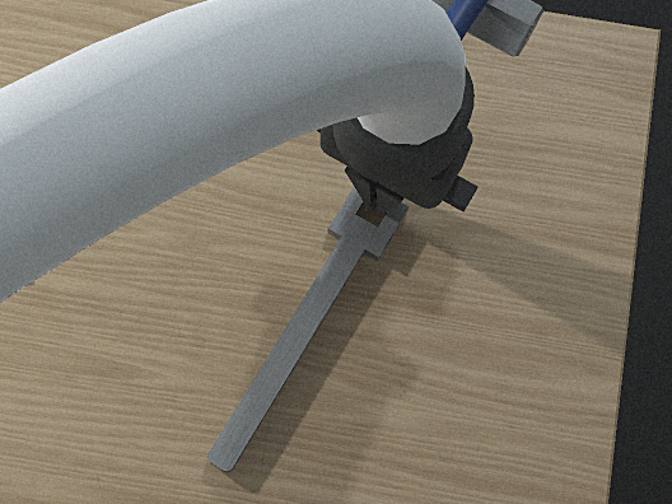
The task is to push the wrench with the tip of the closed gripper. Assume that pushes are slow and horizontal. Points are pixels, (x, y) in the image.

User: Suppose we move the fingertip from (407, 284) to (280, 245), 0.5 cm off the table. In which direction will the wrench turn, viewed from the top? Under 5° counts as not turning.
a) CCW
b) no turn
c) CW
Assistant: a

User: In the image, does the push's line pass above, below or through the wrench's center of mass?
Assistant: Above it

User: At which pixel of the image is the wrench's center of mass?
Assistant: (310, 314)
